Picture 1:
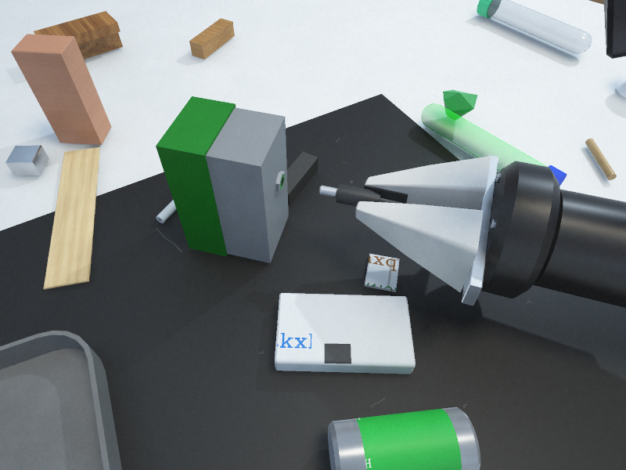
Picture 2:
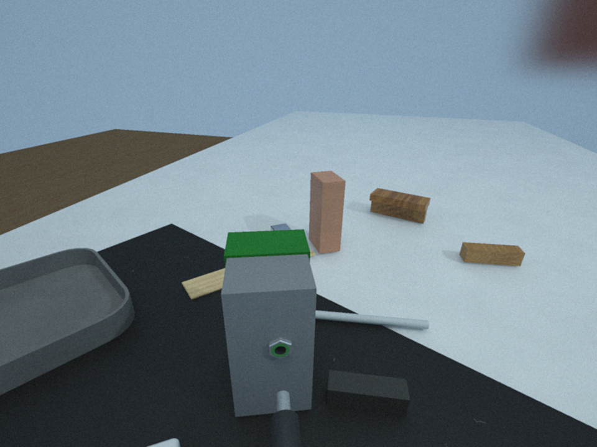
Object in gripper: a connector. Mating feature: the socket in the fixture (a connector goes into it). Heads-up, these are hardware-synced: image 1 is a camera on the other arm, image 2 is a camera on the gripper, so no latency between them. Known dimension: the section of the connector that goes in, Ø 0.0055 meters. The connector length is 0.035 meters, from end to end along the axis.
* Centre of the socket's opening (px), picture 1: [282, 181]
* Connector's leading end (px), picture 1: [319, 189]
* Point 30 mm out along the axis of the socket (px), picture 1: [331, 191]
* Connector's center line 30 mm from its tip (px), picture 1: [370, 199]
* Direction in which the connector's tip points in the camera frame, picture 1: [-0.97, -0.20, 0.15]
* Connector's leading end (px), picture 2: [282, 393]
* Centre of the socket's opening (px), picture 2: [280, 350]
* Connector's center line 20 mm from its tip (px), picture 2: [286, 442]
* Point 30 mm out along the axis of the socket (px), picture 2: [285, 409]
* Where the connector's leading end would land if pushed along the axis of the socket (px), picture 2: [279, 350]
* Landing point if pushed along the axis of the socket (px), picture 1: [282, 182]
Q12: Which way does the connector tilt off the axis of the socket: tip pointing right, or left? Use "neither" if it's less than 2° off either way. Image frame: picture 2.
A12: neither
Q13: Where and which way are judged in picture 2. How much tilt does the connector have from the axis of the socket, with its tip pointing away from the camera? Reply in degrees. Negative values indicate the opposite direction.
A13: 1
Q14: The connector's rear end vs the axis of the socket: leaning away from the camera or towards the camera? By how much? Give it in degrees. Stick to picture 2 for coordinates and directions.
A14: Towards, 1°
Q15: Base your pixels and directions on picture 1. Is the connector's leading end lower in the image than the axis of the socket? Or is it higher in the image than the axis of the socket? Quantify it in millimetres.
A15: Lower, 0.4 mm
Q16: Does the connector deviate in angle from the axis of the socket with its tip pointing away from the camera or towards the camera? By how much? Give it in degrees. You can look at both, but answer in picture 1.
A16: Away, 1°
